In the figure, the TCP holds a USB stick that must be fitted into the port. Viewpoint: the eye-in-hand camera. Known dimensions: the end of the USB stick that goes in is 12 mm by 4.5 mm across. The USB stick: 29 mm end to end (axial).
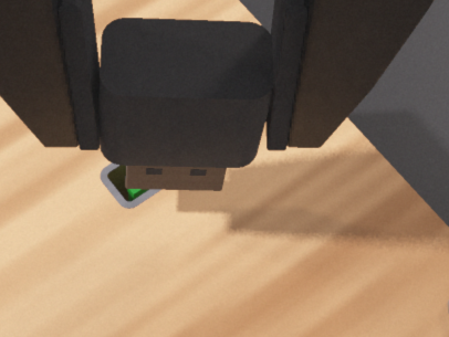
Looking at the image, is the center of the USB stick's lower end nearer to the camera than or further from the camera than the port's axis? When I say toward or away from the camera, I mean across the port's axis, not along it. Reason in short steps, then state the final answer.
Tip at (174, 174), port at (156, 163)
Gap along the axis ≈ 6.8 mm
Pushed straight in, it lands at (174, 197)
Its miss has a component of 34.6 px nearer to the camera
Scale that way ≈ 6.85 px/mm
Offset = 34.6 / 6.85 = 5.1 mm
Answer: nearer
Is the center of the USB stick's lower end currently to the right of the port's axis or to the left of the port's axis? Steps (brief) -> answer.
Tip at (174, 174), port at (156, 163)
Gap along the axis ≈ 6.8 mm
Pushed straight in, it lands at (174, 197)
Its miss has a component of 17.3 px to the right
Scale that way ≈ 7.64 px/mm
Offset = 17.3 / 7.64 = 2.3 mm
Answer: right
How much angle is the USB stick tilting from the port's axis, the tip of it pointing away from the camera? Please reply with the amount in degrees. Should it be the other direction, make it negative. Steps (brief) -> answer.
If it were straight, the USB stick would be seen about 27° from end-on
It's seen about 24° from end-on
Its back end leans 27 - 24 = 3° nearer to the camera, so its tip points further from the camera
Answer: 3
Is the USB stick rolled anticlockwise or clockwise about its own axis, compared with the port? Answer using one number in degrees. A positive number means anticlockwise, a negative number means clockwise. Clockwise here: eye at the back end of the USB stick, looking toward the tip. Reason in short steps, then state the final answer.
Across its tip, its midline runs from (125, 173) to (221, 175)
Matched to the port, that would run from (134, 199) to (212, 149)
So it's rolled about 37° clockwise
Answer: -37
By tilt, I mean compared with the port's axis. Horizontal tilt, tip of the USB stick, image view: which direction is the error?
Left
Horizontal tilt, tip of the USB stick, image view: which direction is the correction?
Right
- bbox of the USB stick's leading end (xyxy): [125, 156, 222, 191]
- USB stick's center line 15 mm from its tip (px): (180, 120)
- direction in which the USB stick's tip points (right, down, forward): [-0.08, 0.46, 0.88]
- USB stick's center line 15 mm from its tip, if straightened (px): (174, 115)
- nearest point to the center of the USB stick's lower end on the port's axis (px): (155, 138)
